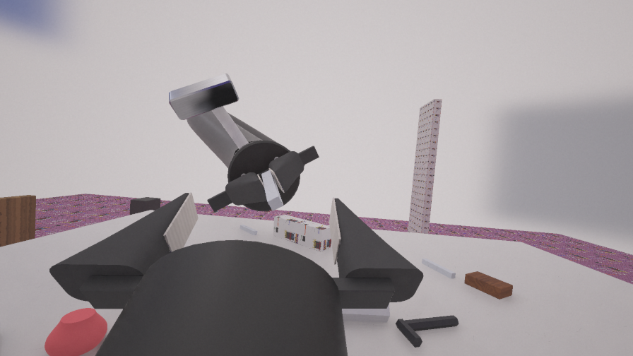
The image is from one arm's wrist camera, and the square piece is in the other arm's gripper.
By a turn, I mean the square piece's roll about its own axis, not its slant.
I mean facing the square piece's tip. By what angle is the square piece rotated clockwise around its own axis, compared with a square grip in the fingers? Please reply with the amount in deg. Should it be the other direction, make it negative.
-1
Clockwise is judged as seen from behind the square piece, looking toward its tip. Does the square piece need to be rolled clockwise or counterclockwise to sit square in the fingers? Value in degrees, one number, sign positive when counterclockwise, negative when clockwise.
1
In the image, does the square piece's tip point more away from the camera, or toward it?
Toward
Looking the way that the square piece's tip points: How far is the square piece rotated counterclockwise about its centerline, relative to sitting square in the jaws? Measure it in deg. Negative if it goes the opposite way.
-1
